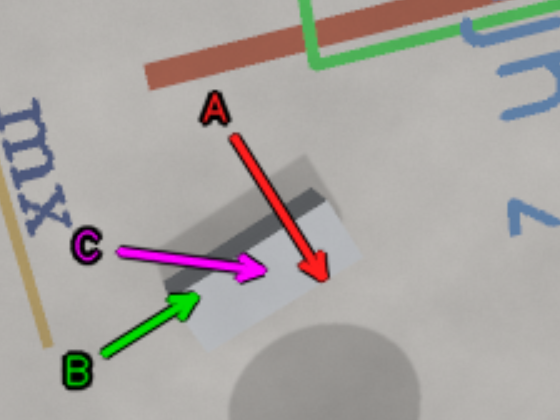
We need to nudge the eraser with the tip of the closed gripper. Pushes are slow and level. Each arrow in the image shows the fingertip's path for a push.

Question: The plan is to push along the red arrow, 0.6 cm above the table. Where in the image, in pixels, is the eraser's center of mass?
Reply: (259, 270)

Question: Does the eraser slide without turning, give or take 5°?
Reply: No.
